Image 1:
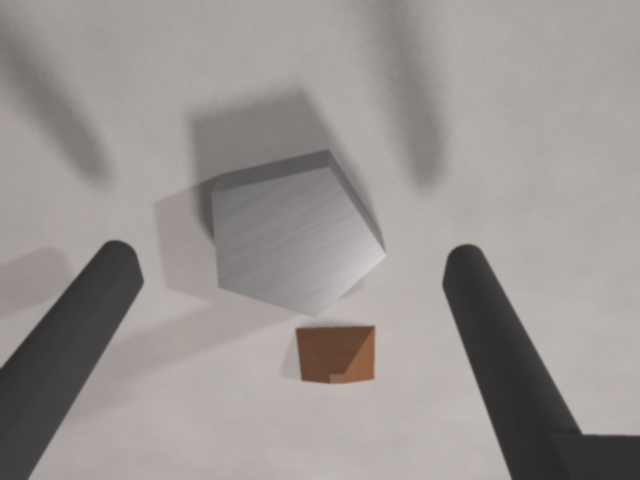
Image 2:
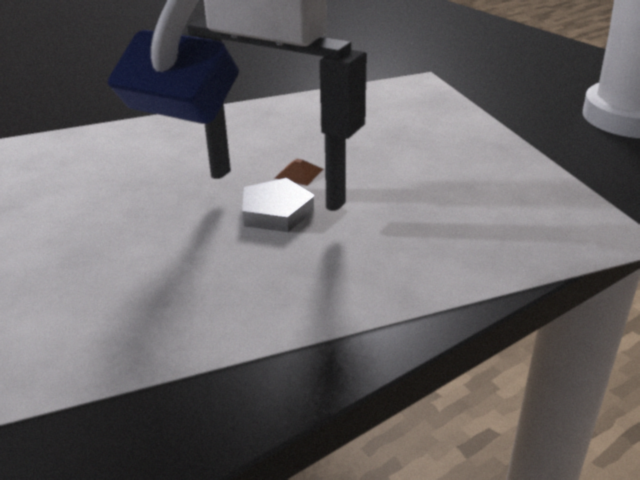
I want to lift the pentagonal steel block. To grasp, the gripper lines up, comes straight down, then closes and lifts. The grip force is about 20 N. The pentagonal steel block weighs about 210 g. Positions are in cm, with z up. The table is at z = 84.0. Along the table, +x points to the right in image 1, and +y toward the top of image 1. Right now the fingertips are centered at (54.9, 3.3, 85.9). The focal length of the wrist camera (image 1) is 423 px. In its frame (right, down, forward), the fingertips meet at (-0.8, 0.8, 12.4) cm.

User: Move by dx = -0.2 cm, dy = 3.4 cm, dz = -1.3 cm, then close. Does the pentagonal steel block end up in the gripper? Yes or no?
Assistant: No

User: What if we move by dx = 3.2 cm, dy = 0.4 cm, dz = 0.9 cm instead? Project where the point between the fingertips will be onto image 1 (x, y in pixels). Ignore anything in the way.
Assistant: (406, 276)

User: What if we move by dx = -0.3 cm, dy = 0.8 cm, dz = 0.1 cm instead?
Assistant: (278, 246)
